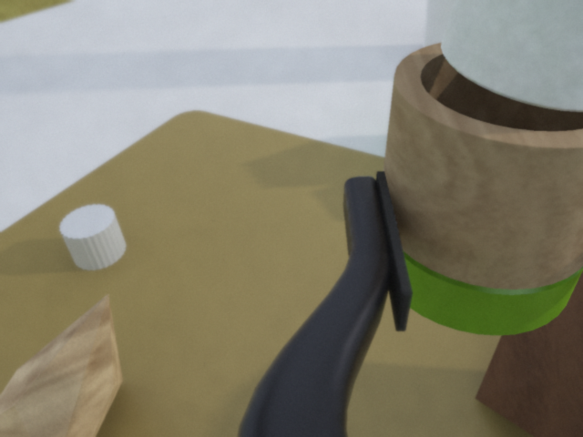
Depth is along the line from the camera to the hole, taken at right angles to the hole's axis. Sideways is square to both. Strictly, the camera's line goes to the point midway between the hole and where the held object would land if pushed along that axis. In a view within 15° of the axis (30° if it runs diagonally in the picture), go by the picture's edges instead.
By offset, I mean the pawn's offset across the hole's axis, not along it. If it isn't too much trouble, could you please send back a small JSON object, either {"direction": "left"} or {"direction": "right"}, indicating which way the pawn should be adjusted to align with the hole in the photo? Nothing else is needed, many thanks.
{"direction": "left"}

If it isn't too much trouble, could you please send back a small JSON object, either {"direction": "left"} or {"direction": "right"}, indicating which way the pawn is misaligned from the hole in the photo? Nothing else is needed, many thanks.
{"direction": "right"}

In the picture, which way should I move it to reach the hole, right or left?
left

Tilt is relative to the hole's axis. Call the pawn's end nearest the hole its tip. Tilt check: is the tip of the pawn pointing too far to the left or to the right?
left
